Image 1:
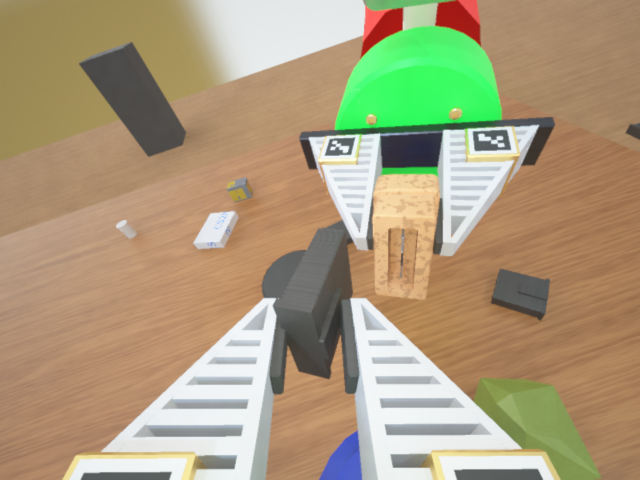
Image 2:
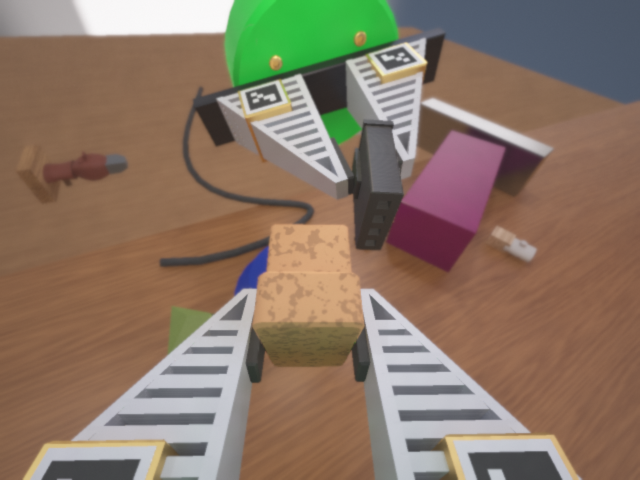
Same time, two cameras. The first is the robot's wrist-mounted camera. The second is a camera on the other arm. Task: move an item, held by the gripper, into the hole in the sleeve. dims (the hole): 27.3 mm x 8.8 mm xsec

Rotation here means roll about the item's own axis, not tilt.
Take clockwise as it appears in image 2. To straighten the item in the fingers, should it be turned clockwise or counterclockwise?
Counterclockwise

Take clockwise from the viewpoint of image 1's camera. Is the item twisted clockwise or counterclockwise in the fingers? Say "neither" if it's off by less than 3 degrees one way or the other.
Counterclockwise

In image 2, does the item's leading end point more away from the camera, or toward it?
Toward
